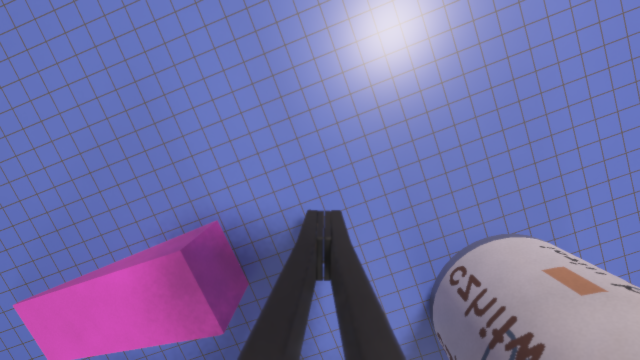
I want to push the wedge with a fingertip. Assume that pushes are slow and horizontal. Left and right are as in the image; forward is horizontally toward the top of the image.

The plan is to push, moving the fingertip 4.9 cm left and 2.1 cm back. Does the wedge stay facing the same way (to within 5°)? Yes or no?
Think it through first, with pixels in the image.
The push goes from [323, 229] to [206, 277].
In the image, it goes mostly left.
The center of mass is at [145, 295]. Projected to the push's height, it's at [130, 308].
The push's line passes through the center of mass.
Pushing left, through the center of mass, slides it with almost no turn.
Answer: Yes
